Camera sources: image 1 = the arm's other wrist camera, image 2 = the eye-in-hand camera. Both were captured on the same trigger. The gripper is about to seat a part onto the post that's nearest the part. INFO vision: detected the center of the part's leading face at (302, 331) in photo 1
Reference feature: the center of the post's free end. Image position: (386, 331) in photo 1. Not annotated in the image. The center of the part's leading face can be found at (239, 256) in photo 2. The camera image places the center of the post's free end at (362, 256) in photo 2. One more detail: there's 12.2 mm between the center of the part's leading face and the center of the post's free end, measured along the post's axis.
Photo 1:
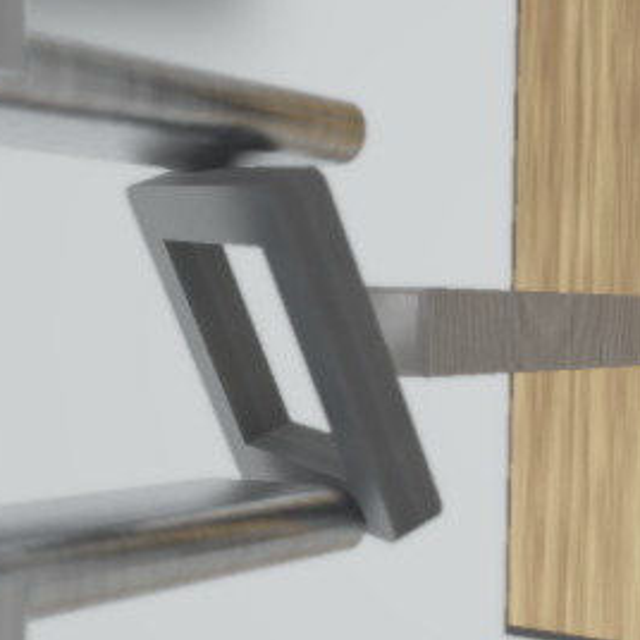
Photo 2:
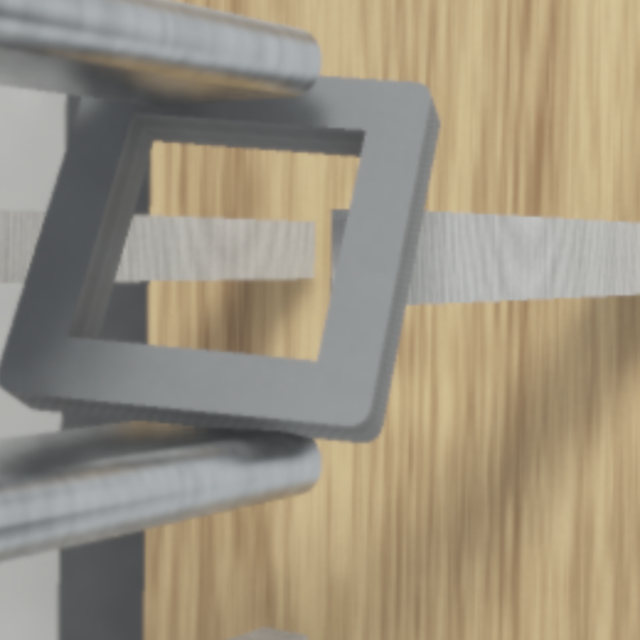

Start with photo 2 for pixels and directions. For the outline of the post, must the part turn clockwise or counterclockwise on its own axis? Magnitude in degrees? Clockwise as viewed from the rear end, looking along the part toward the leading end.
1 degree clockwise

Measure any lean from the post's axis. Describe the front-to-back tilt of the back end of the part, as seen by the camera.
Leaning toward the camera

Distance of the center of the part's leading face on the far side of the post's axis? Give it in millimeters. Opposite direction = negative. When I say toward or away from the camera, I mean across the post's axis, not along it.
1.8

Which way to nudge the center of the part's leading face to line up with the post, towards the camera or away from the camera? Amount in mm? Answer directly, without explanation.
1.8 mm towards
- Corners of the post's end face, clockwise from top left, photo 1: (358, 293), (417, 294), (416, 369), (357, 367)
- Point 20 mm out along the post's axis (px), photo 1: (207, 332)
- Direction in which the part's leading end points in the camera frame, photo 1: [0.73, -0.41, 0.55]
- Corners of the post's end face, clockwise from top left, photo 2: (332, 217), (394, 218), (392, 296), (331, 293)
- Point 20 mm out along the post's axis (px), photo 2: (177, 255)
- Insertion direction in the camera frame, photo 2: [0.49, 0.00, 0.87]
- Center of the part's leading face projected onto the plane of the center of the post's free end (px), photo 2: (345, 256)
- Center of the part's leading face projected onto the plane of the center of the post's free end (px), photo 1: (403, 331)
